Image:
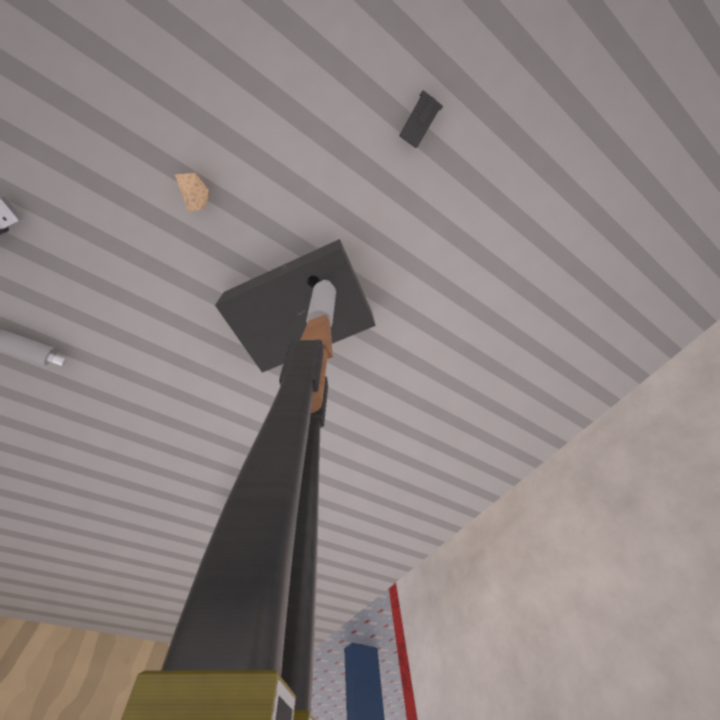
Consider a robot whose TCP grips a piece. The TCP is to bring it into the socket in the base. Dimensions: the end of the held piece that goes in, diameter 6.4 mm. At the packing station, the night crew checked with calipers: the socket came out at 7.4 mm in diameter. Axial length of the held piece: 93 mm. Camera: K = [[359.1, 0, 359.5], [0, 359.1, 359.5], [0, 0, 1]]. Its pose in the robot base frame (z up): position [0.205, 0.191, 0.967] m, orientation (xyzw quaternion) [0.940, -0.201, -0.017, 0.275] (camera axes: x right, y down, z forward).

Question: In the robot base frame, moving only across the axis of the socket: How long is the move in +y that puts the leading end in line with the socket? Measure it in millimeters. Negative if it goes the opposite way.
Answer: 3.6
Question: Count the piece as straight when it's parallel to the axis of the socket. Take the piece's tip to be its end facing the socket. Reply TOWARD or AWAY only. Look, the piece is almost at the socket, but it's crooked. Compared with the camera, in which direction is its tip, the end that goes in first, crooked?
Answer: TOWARD
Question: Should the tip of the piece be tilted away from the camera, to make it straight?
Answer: Yes
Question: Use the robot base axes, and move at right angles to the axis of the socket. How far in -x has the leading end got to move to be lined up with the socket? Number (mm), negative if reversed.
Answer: 6.0
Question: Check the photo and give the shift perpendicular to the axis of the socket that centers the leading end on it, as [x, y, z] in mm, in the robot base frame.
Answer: [-6.0, 3.6, 0.0]
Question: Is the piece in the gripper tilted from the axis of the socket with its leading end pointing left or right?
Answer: Right
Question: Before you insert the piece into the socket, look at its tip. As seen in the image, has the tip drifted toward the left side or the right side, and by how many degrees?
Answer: The right side, 4 degrees
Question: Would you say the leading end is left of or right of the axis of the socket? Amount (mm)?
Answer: 7.0 mm right
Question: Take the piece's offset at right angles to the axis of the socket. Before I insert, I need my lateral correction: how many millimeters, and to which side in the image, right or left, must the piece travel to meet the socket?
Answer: 7.0 mm, left
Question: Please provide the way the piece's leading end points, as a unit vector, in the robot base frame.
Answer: [0.12, 0.08, -0.99]
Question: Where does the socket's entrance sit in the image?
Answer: (313, 281)
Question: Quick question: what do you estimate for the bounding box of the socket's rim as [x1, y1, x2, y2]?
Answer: [307, 275, 319, 287]
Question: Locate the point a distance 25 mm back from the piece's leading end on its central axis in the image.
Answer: (321, 307)
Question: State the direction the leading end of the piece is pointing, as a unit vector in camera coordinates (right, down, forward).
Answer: [0.00, -0.62, 0.78]
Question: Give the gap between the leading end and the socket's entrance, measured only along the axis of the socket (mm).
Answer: 3.0
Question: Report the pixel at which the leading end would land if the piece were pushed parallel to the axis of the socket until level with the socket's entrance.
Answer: (325, 282)
